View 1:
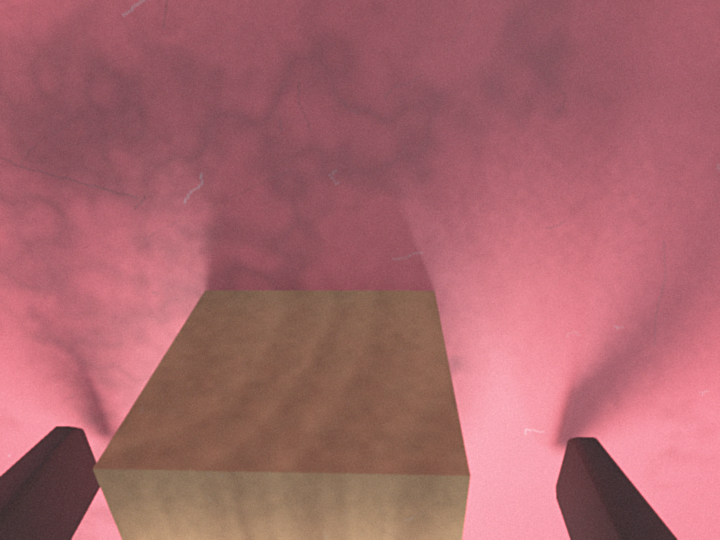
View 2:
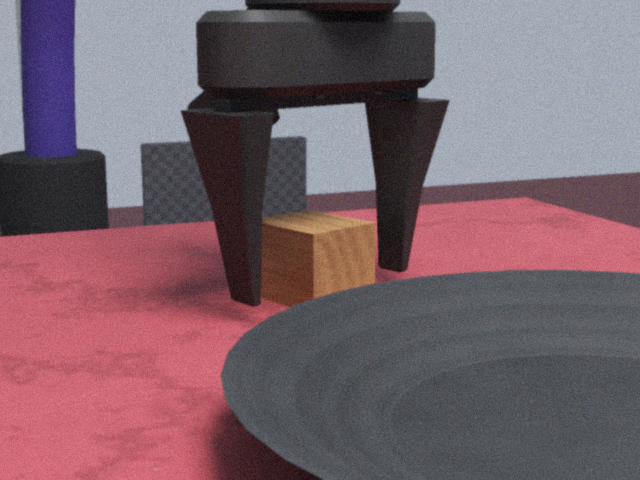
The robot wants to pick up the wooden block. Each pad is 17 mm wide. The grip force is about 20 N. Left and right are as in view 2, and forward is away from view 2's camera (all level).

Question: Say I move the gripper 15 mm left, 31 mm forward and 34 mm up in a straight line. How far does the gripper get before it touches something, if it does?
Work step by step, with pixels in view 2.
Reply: Path of the gripper's tip: [323, 285] to [291, 202]
Height above the table: 7 mm to 41 mm
Nothing is in the way.
Answer: All the way
